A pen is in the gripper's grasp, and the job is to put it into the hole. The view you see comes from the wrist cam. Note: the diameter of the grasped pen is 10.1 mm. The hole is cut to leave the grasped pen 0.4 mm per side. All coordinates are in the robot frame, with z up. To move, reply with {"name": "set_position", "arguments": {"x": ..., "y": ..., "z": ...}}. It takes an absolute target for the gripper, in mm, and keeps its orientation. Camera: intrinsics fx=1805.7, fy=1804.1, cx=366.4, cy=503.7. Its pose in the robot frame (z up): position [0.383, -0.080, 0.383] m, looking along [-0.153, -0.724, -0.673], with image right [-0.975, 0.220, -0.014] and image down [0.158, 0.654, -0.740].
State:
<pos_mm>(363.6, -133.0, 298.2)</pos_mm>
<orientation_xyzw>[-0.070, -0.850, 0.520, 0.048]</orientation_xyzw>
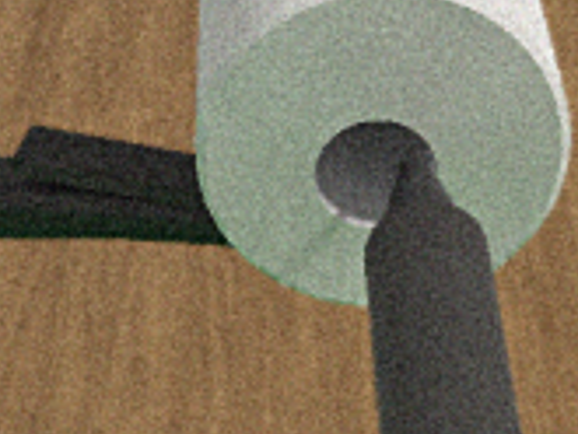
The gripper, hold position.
{"name": "set_position", "arguments": {"x": 363.6, "y": -133.0, "z": 298.2}}
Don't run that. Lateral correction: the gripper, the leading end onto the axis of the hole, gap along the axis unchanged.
{"name": "set_position", "arguments": {"x": 366.7, "y": -133.5, "z": 295.9}}
